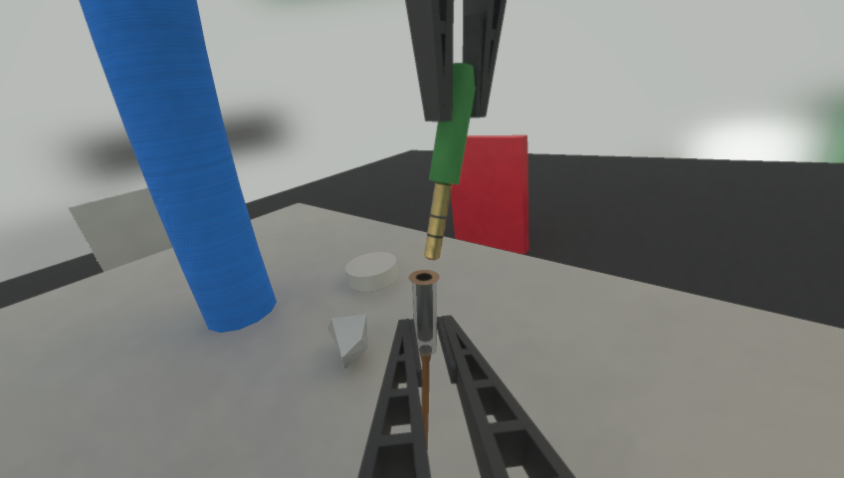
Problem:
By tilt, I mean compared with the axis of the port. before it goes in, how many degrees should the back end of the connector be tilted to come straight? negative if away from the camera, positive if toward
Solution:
+11°
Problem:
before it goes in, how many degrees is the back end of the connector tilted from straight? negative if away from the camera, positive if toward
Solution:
-11°
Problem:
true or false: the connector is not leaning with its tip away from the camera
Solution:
true
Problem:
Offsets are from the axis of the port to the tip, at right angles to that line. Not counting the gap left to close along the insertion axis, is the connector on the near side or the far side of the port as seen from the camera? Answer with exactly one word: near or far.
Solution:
near
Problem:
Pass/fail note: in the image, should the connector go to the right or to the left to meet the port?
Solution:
To the left
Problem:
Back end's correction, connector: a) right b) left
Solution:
b
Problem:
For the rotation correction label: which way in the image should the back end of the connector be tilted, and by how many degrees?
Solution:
Left, 10°
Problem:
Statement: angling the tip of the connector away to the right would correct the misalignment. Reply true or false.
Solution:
true
